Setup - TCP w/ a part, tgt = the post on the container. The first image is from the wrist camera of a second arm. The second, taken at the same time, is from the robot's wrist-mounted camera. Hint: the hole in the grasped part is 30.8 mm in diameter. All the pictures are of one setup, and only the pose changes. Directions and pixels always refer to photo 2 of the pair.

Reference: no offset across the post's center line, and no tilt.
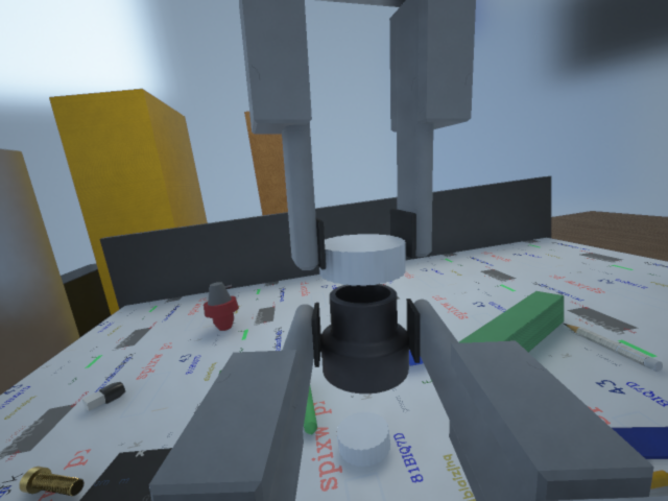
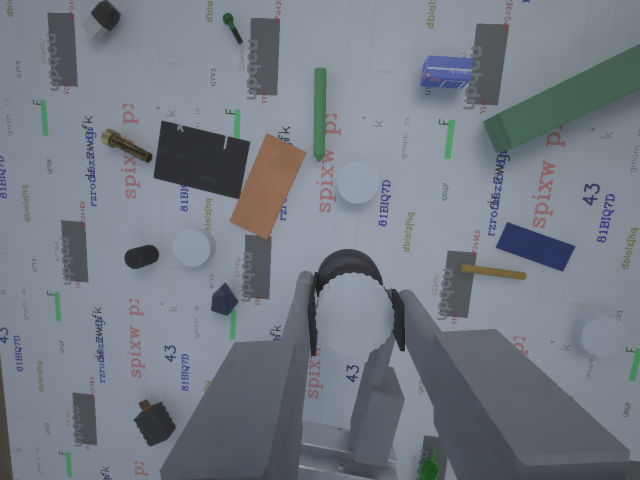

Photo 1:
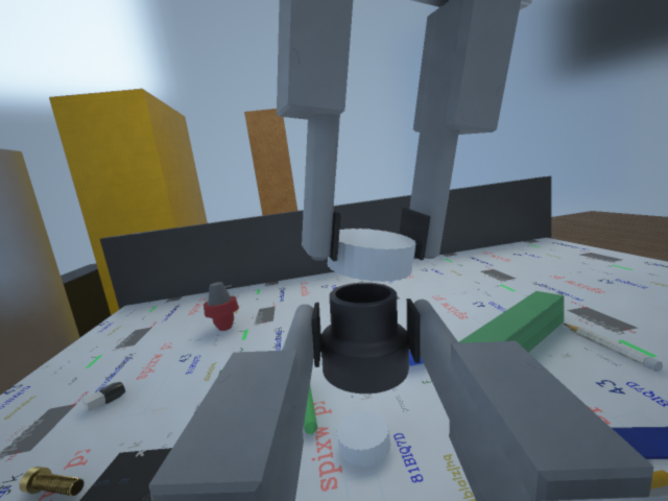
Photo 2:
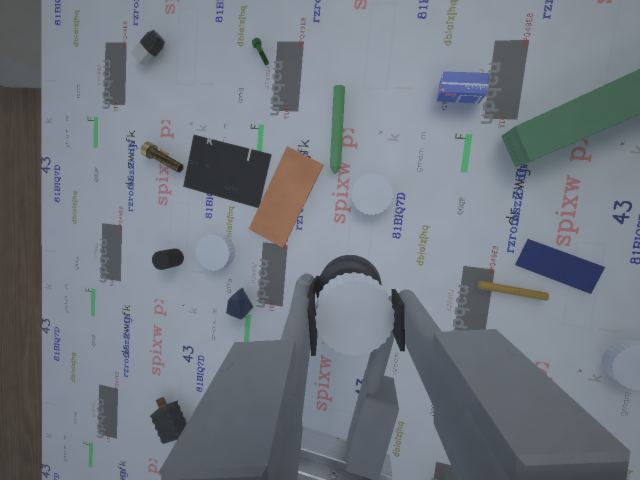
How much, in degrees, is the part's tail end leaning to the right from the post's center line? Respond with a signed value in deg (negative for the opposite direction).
6.8
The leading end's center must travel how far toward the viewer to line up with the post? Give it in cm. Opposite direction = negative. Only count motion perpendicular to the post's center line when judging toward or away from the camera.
-0.18
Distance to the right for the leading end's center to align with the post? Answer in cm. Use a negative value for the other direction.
-0.34

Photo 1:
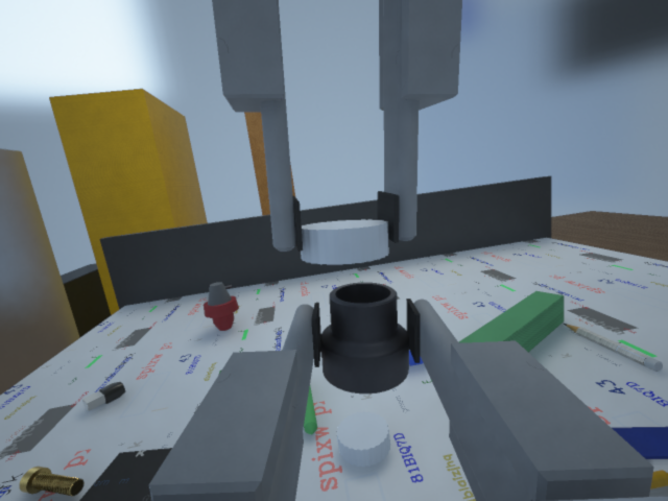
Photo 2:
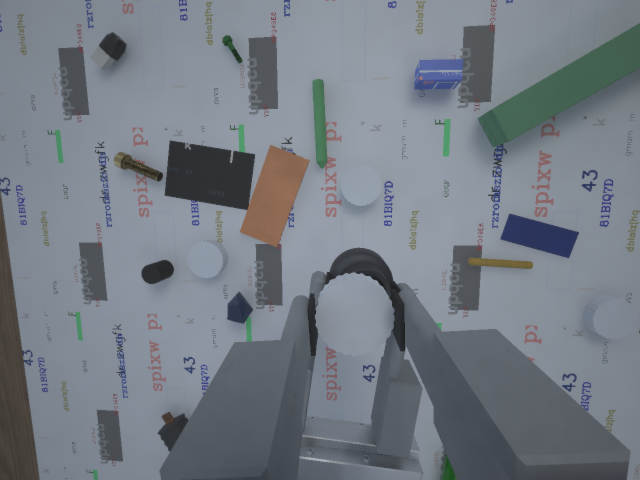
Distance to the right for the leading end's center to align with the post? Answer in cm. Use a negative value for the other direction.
0.74

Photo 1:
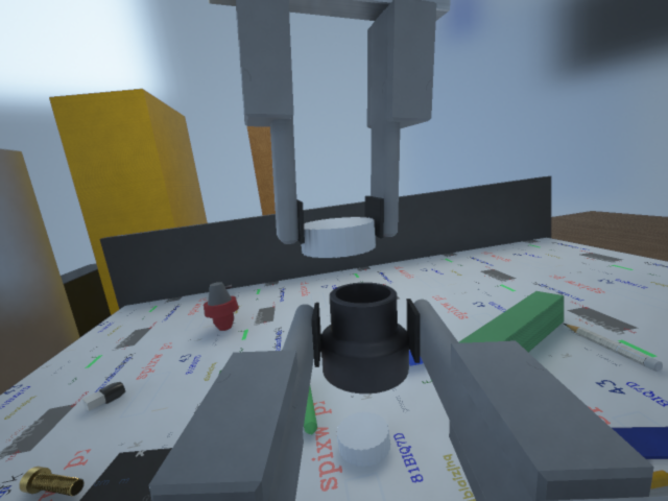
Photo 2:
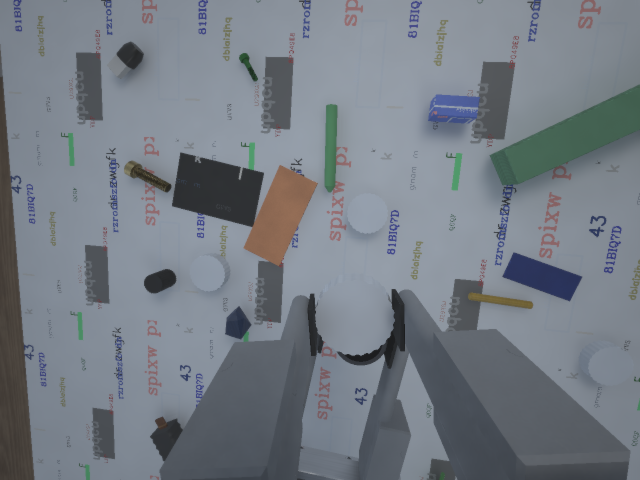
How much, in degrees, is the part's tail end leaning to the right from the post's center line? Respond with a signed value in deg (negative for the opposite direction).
-2.1
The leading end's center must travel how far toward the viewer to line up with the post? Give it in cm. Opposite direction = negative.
-2.61
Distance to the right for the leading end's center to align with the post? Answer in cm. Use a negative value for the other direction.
0.13

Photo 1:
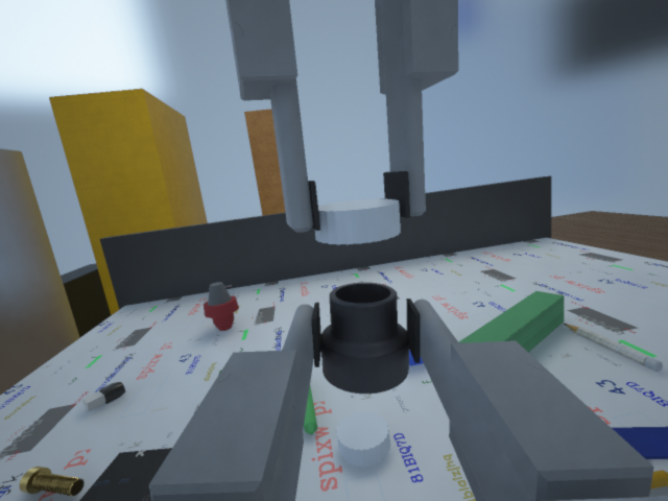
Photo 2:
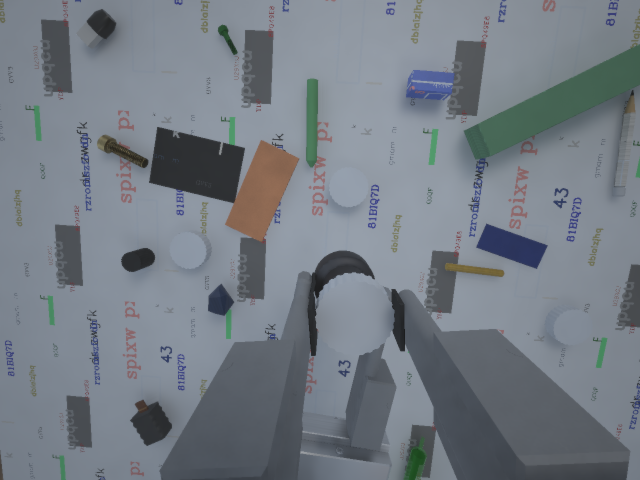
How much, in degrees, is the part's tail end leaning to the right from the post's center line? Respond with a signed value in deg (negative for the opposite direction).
-2.7
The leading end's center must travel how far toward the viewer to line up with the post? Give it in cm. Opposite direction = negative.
-0.43

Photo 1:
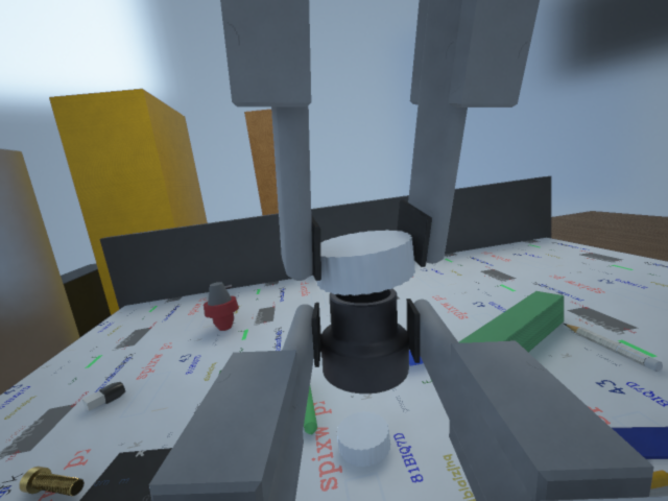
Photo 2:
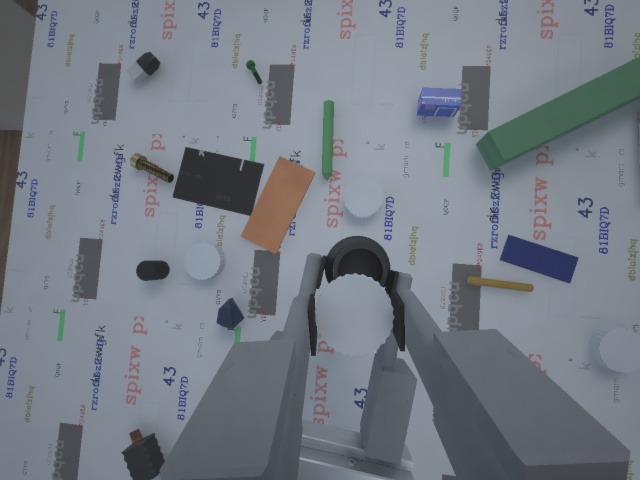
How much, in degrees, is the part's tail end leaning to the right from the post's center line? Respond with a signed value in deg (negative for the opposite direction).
-6.3
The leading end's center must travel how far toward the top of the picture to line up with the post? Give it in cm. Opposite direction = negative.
1.85
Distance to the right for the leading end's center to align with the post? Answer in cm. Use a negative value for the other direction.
0.39
